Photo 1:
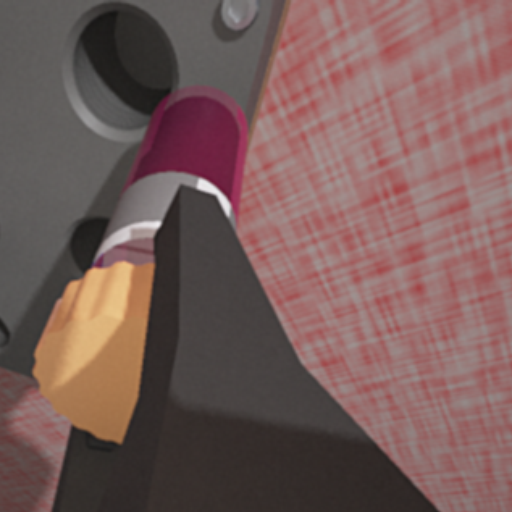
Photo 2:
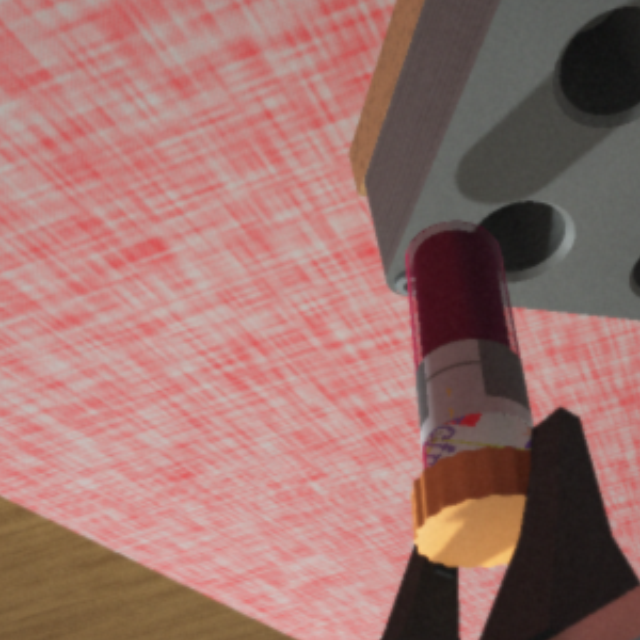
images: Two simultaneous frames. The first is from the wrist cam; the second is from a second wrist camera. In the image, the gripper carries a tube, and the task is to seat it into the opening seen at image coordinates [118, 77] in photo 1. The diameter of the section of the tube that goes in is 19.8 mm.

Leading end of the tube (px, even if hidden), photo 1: [196, 137]
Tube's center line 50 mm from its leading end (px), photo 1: [153, 306]
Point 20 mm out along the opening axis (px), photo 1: [83, 113]
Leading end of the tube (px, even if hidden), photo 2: [453, 255]
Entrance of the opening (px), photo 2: [520, 243]
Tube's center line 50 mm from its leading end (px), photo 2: [480, 454]
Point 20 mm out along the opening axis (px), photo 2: [543, 310]
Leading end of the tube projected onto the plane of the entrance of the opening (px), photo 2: [443, 219]
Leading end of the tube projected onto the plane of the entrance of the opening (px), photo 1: [208, 117]
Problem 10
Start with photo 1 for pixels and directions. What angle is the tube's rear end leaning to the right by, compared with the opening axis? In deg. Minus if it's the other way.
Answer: 7
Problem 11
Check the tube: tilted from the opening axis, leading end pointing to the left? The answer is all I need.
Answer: Yes
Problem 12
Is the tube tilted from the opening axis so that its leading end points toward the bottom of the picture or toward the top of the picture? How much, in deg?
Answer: Up, 2°
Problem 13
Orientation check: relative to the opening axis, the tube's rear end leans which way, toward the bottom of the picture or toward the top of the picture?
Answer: Down
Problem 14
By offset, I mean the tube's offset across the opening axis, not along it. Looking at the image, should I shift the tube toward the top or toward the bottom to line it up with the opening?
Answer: Shift it toward the top of the image.
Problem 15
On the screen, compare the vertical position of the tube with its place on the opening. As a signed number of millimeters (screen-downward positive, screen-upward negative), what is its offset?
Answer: +5.2 mm
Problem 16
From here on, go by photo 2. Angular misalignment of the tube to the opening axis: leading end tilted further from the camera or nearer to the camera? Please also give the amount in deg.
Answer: Further, 6°
